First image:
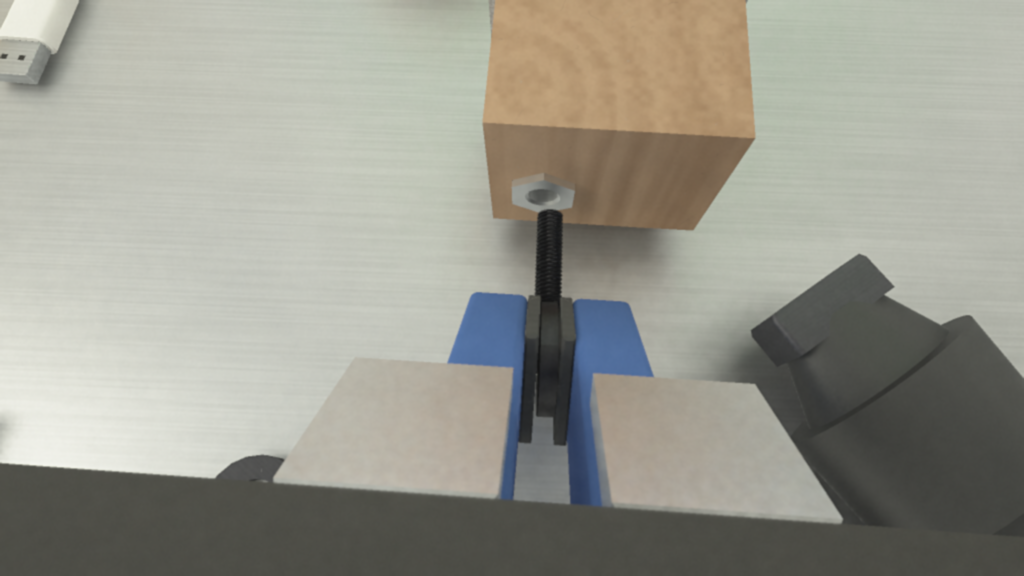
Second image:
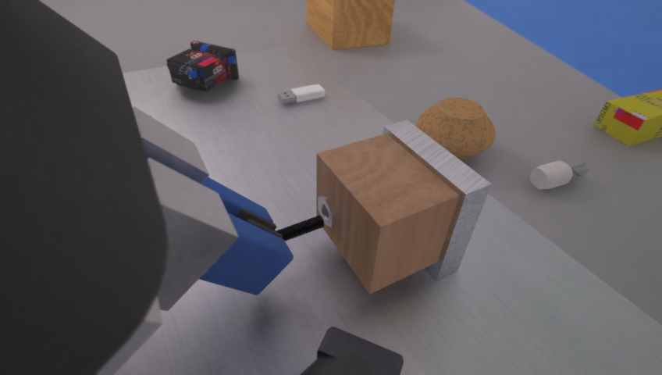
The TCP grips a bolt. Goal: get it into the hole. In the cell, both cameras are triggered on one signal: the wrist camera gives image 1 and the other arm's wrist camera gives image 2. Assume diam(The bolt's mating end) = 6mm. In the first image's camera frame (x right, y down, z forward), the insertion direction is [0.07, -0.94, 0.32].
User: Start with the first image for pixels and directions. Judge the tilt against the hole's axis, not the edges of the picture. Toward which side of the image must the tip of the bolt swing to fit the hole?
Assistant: Right
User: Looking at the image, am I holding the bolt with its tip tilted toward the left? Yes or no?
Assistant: Yes
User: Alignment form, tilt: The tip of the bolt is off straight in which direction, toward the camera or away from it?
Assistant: The tip is off straight by 2° away from the camera.
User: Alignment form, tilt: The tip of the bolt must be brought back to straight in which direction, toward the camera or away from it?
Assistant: The tip must be brought back 2° toward the camera.
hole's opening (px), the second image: (324, 212)
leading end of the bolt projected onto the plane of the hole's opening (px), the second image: (326, 219)
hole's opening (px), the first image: (542, 197)
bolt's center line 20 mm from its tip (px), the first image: (548, 298)
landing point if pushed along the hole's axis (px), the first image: (550, 203)
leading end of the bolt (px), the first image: (550, 214)
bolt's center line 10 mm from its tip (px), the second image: (301, 228)
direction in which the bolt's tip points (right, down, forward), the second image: [0.86, -0.28, 0.43]
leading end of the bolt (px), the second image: (321, 221)
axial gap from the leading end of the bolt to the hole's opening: 2.7 mm
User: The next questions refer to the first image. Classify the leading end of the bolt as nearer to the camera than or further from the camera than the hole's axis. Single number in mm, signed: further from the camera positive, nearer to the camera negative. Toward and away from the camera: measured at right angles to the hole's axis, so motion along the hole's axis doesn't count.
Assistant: 2.8
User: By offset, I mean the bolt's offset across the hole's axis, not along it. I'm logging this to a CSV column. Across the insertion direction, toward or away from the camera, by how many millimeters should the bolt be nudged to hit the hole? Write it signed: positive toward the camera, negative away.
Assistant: 2.8
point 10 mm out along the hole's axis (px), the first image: (540, 238)
